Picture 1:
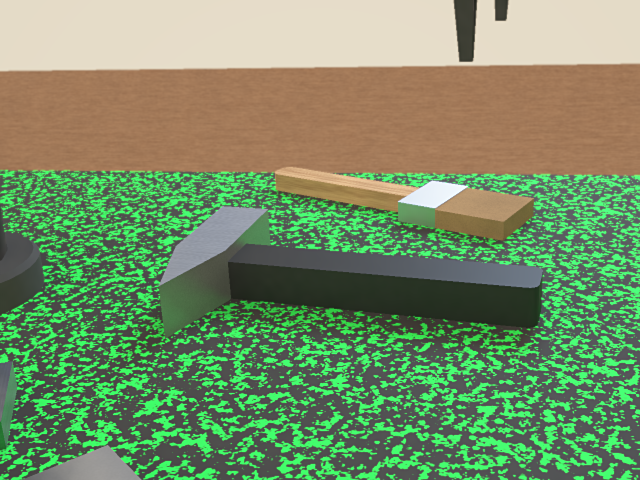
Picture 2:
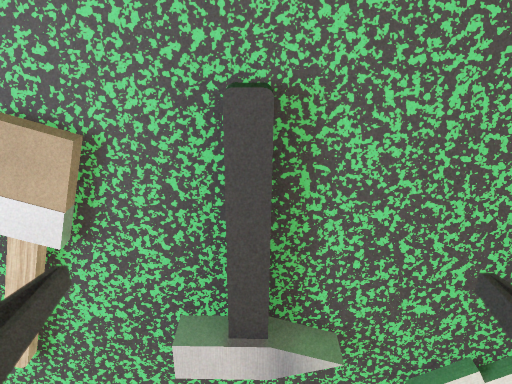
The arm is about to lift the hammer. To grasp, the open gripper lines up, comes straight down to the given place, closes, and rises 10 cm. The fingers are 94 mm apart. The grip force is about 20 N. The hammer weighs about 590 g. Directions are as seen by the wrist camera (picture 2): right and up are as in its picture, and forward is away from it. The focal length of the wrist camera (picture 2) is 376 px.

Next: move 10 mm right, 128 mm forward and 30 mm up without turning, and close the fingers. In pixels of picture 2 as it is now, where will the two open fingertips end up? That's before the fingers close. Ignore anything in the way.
(198, 172) and (362, 174)

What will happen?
It swings in the fingers, since they grip too far from its center of mass.

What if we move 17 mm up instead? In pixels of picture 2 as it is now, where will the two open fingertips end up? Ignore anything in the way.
(69, 200) and (477, 206)

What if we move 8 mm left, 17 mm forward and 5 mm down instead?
(70, 278) and (410, 284)

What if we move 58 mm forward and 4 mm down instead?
(144, 252) and (388, 256)

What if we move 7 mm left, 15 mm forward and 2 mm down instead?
(73, 270) and (420, 276)
